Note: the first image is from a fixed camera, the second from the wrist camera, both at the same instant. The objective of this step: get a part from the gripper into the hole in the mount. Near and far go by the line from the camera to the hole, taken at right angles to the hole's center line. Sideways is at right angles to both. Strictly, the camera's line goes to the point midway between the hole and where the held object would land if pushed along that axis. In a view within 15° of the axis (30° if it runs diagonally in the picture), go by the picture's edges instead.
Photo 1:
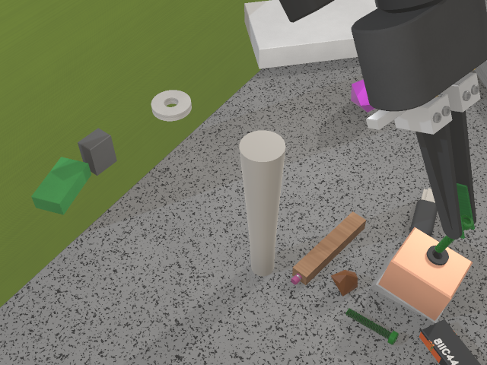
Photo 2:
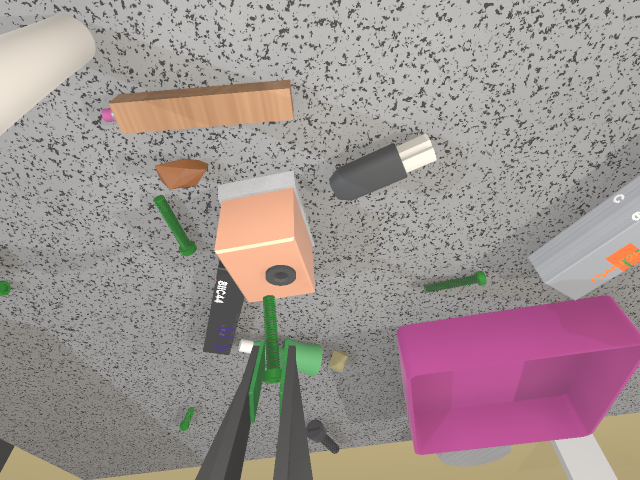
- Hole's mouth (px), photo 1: (438, 254)
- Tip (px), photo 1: (438, 249)
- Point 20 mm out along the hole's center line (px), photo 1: (448, 238)
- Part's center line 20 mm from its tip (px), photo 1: (453, 234)
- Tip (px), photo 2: (268, 297)
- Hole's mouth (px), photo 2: (280, 277)
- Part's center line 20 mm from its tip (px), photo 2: (271, 339)
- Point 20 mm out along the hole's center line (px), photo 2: (280, 313)
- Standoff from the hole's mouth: 11.4 mm
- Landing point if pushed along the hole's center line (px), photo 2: (269, 277)
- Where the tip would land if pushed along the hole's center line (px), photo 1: (432, 258)
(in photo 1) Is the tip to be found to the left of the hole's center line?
Yes
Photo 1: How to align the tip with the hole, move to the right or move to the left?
Right
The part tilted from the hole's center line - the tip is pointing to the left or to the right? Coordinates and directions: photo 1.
Left
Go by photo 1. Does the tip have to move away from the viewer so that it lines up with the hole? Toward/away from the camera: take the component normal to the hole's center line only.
Yes
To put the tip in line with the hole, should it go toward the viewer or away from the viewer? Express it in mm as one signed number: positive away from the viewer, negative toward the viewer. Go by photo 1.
+5.2
